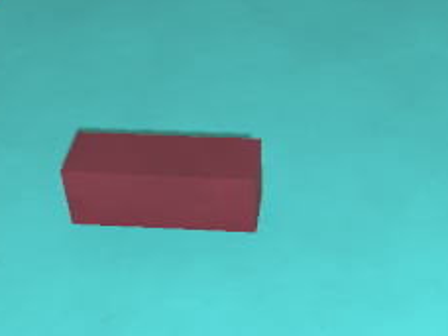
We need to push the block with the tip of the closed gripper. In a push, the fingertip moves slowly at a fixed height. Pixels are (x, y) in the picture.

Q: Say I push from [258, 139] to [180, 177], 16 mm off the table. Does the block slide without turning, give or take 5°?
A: No.
